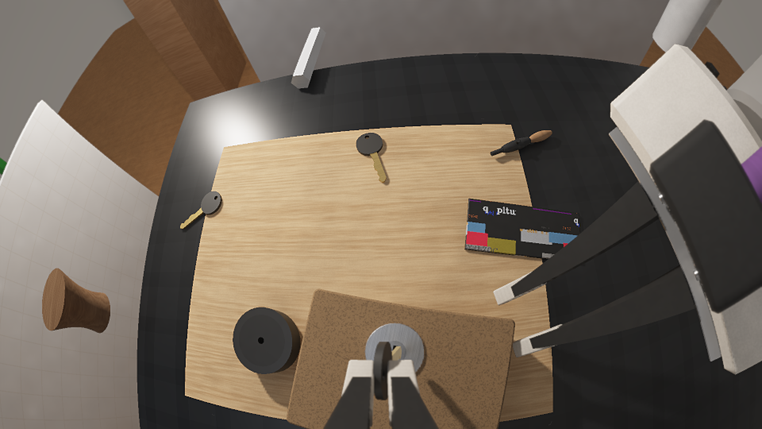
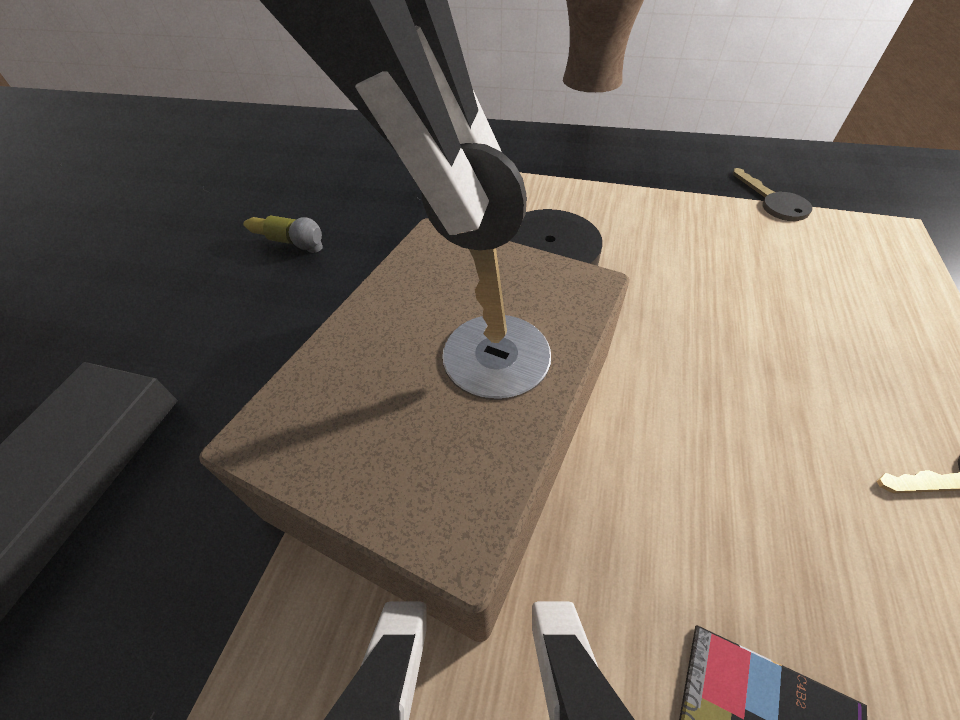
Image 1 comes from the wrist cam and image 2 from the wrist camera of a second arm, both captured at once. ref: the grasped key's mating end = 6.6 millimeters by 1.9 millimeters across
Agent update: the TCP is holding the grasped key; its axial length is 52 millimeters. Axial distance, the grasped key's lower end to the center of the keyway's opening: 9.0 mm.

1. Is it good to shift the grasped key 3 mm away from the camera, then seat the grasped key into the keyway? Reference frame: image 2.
No. Swing the grasped key's tail end 7.0° right and 7.9° towards the camera, pivoting on its tip. Roll it 10.3° clockwise, as seen from its tail end. Then make that move, and push it straight in.

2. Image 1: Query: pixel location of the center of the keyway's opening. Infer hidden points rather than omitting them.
[394, 352]

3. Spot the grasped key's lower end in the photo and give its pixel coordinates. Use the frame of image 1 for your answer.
[399, 351]

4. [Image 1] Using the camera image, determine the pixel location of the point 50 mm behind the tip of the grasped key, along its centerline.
[378, 377]

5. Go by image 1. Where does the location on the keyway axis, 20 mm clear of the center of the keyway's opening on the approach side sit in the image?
[391, 353]

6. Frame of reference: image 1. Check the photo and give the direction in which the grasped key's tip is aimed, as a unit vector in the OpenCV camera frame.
[0.21, 0.25, 0.94]

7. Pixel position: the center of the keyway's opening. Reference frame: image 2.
[496, 352]

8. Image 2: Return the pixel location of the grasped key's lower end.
[495, 340]

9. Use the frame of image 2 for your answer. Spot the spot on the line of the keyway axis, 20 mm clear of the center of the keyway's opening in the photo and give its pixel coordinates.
[496, 303]

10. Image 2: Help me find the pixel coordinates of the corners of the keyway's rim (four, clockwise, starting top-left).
[487, 345], [509, 353], [506, 359], [483, 351]

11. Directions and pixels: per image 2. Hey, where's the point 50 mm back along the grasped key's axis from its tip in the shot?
[466, 154]

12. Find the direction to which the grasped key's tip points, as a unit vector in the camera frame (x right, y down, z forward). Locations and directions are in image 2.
[0.14, 0.72, 0.68]

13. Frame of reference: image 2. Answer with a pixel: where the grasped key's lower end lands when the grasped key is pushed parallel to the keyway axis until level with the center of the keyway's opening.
[495, 361]

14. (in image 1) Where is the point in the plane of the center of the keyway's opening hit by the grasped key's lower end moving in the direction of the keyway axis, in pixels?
[400, 351]

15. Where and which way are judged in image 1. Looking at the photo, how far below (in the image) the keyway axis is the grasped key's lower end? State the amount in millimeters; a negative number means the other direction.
-1

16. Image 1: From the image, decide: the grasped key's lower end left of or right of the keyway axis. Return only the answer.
right

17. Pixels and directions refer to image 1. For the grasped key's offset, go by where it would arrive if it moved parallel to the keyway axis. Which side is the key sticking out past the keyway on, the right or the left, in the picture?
right
